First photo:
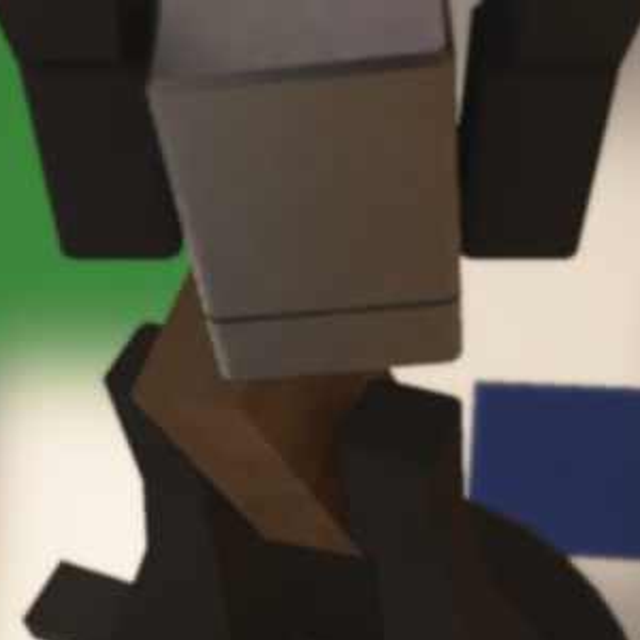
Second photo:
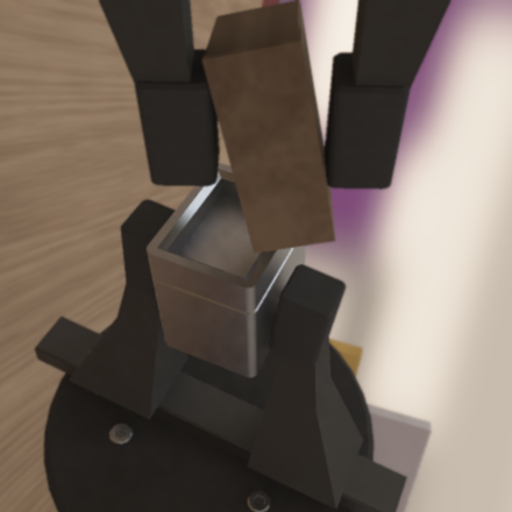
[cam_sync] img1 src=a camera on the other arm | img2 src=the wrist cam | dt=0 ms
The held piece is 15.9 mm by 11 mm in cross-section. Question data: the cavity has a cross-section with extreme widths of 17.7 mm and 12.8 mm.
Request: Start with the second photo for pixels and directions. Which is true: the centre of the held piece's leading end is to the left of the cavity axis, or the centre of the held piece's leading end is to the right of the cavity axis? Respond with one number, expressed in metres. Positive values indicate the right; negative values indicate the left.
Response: 0.0093
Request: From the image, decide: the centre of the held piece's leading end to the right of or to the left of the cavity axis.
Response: right
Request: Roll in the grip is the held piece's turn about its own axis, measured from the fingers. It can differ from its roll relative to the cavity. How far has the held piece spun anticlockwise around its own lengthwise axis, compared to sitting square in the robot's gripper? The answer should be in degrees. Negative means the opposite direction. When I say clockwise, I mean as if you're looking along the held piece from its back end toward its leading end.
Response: -1
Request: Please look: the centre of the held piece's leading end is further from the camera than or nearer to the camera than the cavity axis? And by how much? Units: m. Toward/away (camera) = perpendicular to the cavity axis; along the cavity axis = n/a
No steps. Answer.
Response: nearer, 0.0040 m
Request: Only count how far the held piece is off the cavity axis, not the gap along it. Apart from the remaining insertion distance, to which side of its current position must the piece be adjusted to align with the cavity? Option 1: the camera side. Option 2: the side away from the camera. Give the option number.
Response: 2
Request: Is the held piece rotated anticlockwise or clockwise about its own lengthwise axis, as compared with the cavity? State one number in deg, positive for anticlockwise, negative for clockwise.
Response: 24
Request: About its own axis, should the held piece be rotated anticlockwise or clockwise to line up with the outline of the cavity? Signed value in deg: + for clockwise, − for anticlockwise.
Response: 24
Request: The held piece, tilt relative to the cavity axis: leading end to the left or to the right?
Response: right
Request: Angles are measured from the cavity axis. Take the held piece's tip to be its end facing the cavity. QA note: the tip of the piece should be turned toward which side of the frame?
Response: Left
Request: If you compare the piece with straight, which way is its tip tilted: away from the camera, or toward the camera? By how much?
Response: Toward the camera, 13 degrees
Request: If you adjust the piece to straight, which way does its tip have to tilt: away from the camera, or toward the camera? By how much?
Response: Away from the camera, 13 degrees
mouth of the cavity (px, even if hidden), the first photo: x=339, y=264
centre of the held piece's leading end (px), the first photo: x=220, y=317
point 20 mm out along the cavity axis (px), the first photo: x=361, y=432
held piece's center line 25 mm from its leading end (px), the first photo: x=335, y=468
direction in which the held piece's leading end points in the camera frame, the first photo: [-0.38, -0.45, -0.81]
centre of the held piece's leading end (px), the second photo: x=294, y=216
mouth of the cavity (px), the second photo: x=231, y=220
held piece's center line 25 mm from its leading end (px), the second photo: x=257, y=41
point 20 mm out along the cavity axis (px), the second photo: x=226, y=108
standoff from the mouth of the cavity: 0.0046 m
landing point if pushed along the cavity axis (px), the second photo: x=293, y=239
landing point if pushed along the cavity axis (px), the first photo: x=209, y=274
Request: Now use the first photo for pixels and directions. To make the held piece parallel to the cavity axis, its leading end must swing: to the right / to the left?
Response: right
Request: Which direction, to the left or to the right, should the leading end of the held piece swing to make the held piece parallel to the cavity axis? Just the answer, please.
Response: right
